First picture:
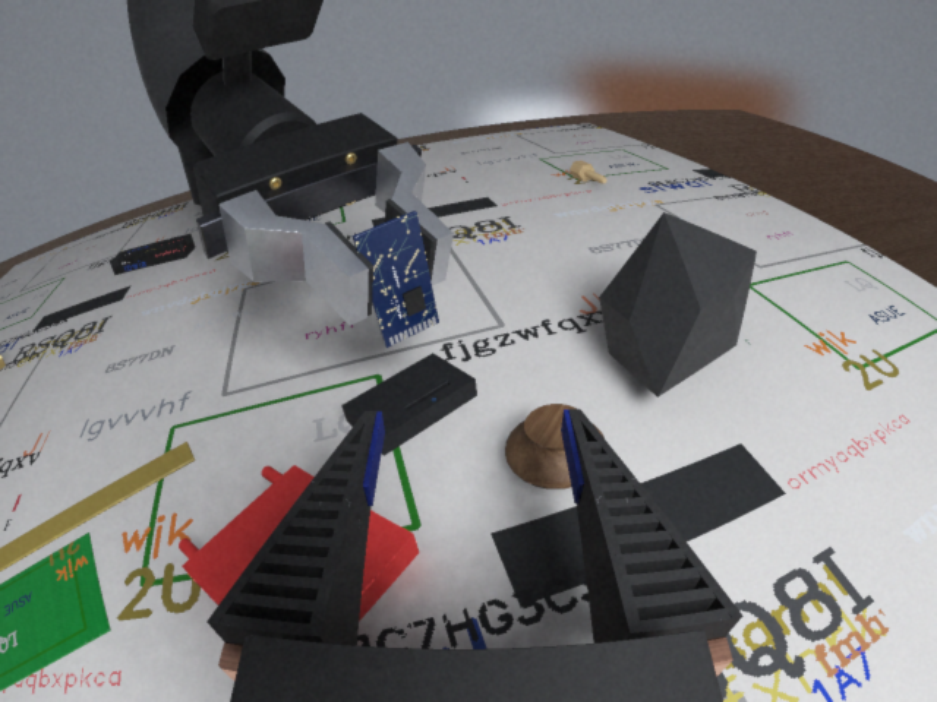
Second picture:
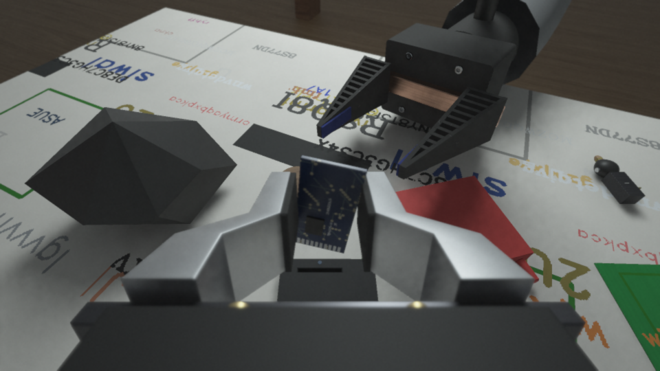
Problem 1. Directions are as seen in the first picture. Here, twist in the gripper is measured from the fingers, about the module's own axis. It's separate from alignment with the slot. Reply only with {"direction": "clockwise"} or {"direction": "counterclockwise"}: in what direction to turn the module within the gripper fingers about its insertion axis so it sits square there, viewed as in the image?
{"direction": "counterclockwise"}

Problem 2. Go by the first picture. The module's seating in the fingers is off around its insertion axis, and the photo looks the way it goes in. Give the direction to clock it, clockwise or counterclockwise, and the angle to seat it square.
counterclockwise, 11°

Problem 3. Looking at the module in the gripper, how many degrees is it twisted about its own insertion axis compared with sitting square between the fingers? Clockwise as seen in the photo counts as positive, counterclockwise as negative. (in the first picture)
11°

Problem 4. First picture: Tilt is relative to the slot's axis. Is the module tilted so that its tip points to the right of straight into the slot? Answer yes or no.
yes

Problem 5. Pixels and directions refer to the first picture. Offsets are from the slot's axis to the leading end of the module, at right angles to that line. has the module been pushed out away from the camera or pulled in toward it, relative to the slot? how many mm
pushed out away from the camera, 1.9 mm

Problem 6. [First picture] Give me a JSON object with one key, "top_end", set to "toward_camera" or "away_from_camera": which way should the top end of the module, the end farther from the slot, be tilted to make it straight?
{"top_end": "away_from_camera"}

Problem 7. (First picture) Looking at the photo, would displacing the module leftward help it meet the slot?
No

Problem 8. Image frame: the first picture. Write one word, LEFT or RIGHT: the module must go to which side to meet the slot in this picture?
RIGHT

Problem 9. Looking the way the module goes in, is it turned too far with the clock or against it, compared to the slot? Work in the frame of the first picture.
With it

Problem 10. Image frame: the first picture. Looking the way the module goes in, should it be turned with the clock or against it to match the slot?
Against it

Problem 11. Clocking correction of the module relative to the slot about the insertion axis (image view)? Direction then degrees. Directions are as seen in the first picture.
CCW 11 deg
